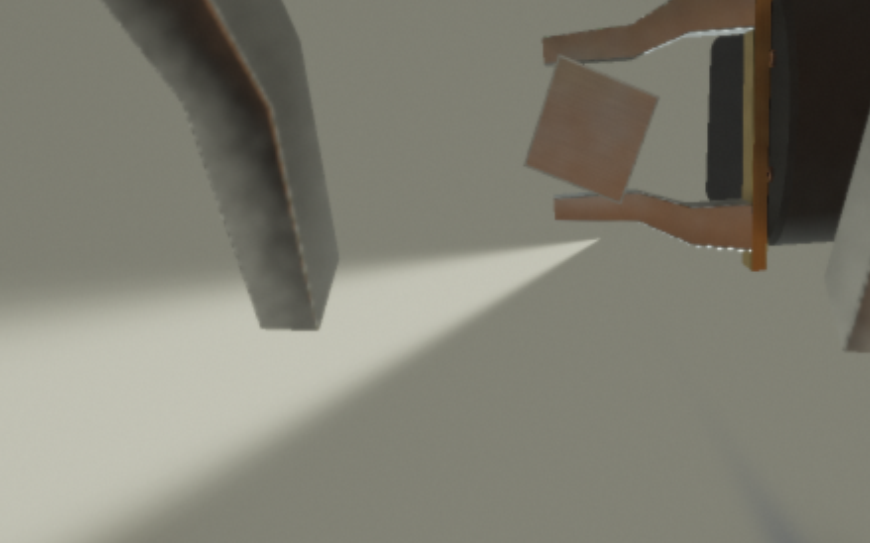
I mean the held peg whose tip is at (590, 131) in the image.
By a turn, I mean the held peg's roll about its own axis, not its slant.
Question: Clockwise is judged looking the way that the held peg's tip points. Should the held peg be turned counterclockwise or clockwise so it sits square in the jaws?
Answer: clockwise
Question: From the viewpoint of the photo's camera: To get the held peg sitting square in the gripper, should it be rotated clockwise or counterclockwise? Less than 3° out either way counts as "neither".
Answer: counterclockwise
